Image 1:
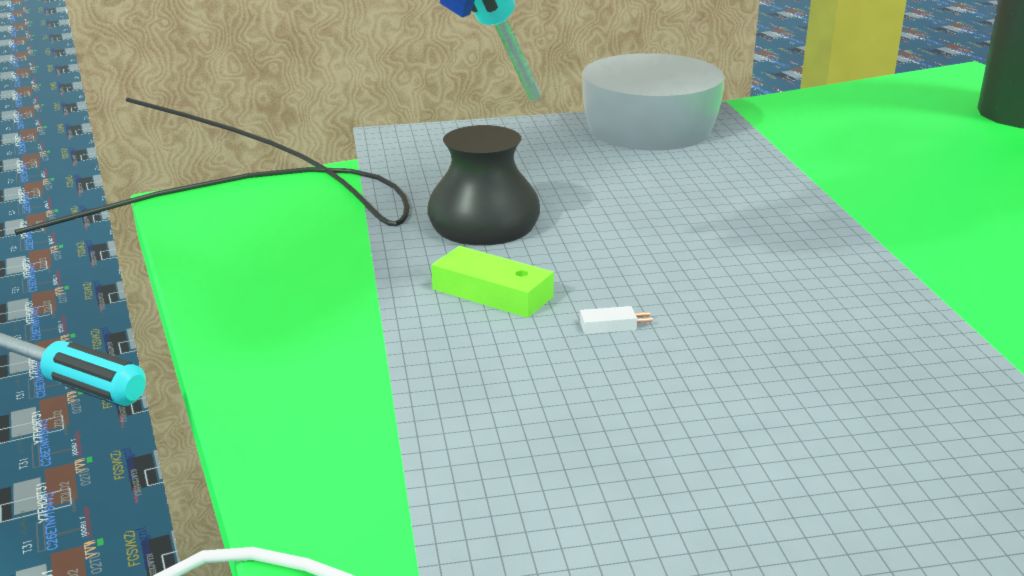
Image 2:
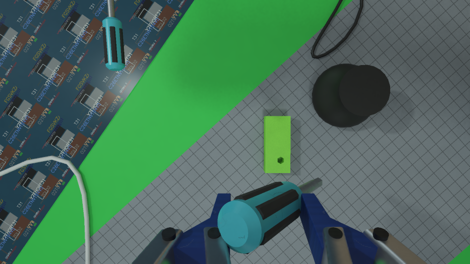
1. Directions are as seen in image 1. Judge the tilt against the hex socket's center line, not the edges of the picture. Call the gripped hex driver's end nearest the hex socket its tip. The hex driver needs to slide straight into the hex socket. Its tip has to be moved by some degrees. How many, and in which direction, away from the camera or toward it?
27.9 degrees, toward the camera.
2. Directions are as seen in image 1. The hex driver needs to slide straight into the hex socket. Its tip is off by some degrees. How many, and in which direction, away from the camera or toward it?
27.9 degrees, away from the camera.
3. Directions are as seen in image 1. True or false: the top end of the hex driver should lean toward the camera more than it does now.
False
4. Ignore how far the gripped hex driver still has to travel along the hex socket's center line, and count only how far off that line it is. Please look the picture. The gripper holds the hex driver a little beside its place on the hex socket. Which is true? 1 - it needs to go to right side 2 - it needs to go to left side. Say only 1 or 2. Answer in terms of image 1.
2
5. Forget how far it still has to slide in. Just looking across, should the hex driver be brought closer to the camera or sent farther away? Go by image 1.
closer
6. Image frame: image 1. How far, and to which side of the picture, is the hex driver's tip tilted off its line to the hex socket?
17.9° to the right
